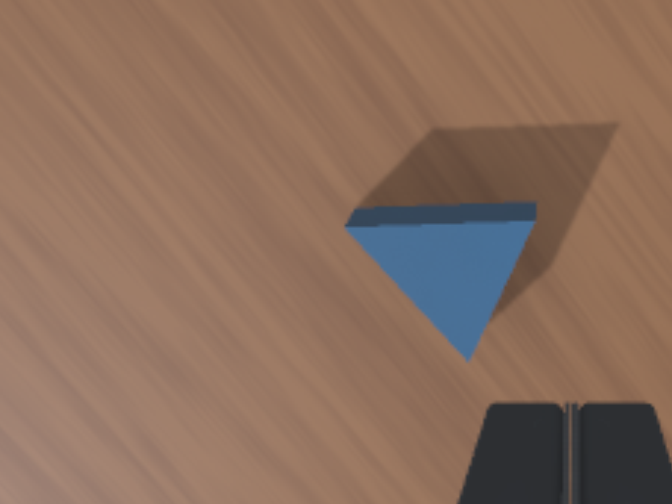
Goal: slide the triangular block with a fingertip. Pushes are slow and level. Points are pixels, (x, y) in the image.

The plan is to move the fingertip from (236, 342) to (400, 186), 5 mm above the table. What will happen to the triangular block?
It slides, and turns clockwise by about 50° (seen from above).
